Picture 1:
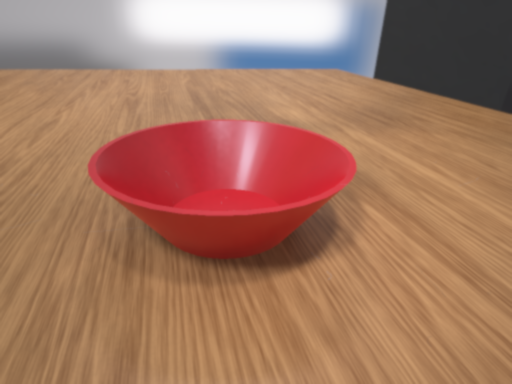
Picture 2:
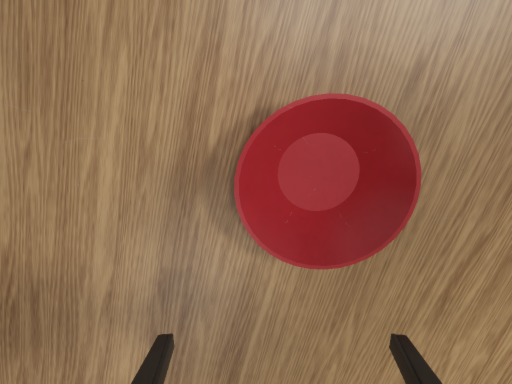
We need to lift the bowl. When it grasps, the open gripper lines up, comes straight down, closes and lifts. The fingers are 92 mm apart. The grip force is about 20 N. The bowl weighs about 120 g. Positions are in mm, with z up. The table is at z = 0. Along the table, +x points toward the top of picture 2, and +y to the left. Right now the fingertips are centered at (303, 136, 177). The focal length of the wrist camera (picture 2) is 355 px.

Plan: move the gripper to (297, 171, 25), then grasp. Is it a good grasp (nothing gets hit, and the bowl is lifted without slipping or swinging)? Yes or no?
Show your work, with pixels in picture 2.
Open fingertips: (172, 211) and (283, 211)
Their height above the table: 25 mm
Way in: clear.
The fingers overlap it by 19 mm from their tips.
Width at the pads: 20 mm
Once gripped, the pads press on it about 30° from head-on.
Weight: about 120 g
Center of mass: (321, 178), 63 mm horizontally from the middle of where it's gripped
That's more twist than the pads can resist.
Answer: No

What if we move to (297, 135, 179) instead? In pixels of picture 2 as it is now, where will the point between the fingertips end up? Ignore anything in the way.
(283, 354)

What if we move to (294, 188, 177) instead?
(162, 355)

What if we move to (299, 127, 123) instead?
(291, 275)

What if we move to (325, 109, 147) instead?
(335, 256)

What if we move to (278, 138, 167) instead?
(276, 365)

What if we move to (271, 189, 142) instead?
(179, 339)

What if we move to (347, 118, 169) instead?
(327, 237)

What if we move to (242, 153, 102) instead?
(248, 329)
